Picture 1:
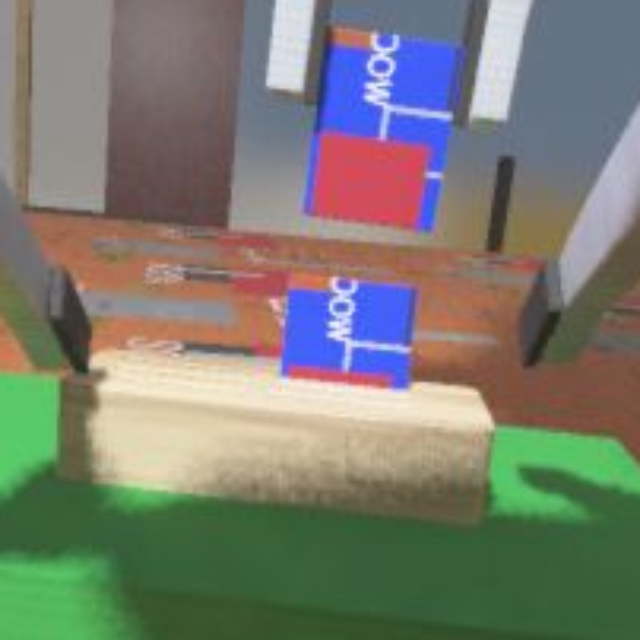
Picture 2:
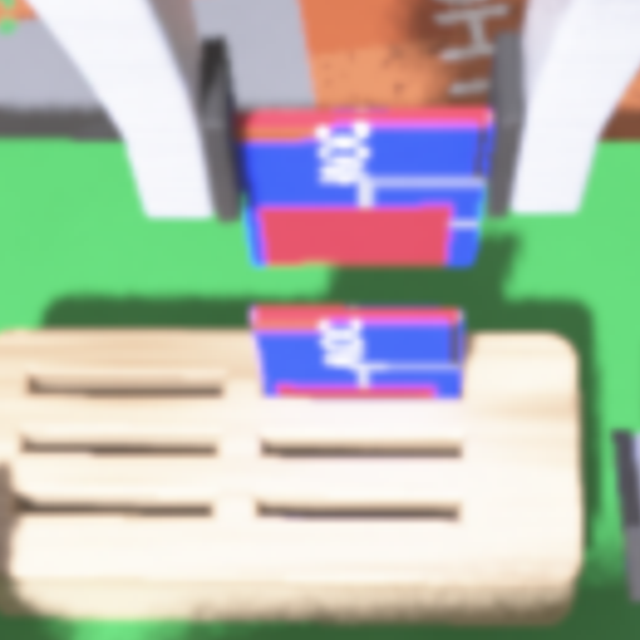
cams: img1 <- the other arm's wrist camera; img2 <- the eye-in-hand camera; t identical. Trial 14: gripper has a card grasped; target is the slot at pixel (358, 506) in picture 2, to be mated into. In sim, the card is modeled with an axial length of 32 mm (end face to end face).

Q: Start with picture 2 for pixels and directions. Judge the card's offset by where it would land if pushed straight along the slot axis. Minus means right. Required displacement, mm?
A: 3.4 mm
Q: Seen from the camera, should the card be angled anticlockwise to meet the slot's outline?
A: No
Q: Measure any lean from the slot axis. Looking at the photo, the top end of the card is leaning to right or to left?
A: right
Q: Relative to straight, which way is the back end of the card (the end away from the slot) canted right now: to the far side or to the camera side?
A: Camera side
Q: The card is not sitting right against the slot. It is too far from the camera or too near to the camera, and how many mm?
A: Too far from the camera, by 17.7 mm.
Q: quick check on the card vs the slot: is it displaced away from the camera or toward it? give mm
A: away from the camera, 17.7 mm
